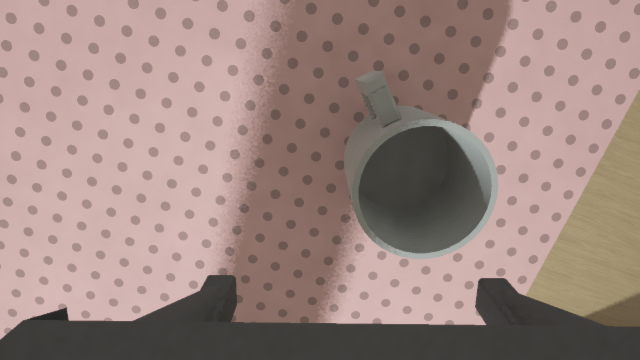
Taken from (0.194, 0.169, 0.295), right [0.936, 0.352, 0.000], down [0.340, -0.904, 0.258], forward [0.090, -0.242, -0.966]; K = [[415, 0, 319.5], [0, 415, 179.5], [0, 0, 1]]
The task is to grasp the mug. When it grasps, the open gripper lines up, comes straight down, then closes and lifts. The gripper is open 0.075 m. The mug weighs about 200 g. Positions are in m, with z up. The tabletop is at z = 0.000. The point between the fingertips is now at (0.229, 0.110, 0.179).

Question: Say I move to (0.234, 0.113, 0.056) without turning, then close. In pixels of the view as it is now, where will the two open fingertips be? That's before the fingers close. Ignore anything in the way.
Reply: (286, 184) and (411, 185)

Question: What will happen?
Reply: It's held firmly, and lifts cleanly.
